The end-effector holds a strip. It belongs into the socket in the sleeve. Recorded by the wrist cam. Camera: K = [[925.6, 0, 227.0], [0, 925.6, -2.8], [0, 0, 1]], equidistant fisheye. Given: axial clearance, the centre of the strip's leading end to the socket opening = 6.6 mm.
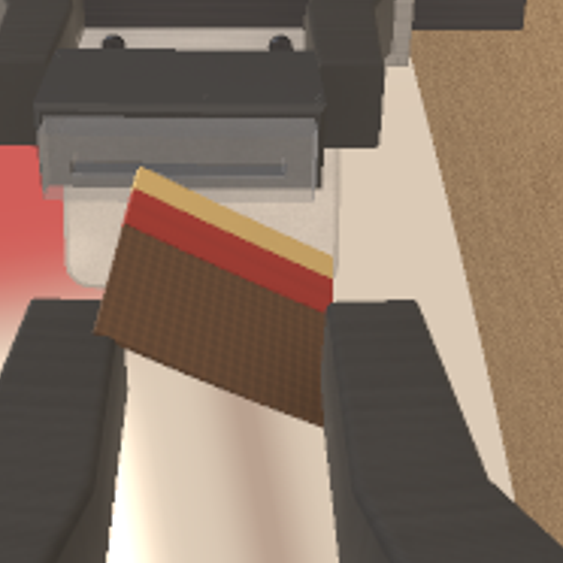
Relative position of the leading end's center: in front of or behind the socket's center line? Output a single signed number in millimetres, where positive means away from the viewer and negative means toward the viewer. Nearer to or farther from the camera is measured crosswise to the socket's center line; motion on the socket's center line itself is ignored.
2

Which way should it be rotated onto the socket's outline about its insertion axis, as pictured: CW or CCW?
CCW

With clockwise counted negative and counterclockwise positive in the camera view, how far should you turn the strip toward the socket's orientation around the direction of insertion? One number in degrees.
+28°

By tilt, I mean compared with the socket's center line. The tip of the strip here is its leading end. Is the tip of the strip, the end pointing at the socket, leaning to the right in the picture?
Yes

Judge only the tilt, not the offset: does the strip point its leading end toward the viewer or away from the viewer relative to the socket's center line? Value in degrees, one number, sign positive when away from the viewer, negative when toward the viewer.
-7

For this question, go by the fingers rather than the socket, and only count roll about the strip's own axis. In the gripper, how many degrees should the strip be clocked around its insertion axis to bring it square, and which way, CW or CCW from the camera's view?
28° CCW

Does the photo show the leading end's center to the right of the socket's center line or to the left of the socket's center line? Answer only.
right

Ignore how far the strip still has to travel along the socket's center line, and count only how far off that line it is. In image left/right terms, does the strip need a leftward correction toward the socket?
Yes

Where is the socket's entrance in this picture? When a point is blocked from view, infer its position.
[177, 170]

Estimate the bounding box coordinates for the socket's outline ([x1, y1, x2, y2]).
[71, 163, 284, 176]

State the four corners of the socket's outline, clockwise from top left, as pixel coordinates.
[71, 163], [284, 165], [284, 176], [72, 174]

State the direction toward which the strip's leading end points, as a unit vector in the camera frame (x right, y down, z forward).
[0.09, -0.44, 0.89]

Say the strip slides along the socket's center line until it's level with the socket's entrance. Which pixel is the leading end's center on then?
[236, 186]

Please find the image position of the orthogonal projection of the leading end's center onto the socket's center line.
[174, 199]
